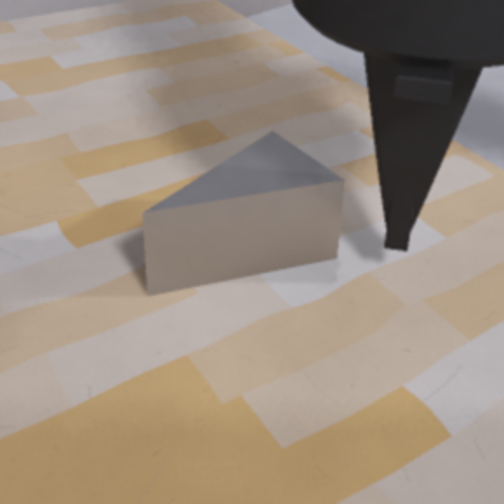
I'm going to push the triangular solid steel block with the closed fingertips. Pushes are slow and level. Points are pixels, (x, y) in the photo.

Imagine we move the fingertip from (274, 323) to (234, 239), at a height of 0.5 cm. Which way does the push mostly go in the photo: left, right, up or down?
up

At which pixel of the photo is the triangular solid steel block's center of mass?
(256, 212)

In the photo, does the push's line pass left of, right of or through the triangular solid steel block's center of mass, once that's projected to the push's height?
Left of it

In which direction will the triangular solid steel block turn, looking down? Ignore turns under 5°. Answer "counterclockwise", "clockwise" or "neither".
clockwise
